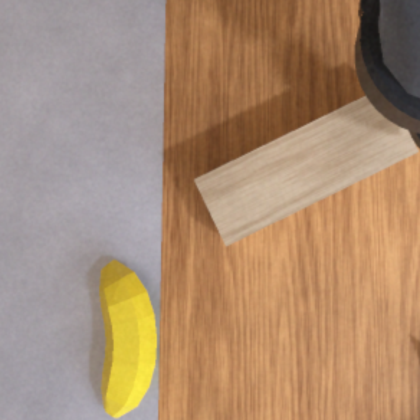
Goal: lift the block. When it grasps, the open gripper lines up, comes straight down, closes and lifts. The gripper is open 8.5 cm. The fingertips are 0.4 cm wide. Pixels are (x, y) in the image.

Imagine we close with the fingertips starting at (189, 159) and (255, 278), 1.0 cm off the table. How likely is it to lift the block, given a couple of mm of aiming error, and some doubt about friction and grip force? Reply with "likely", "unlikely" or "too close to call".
likely
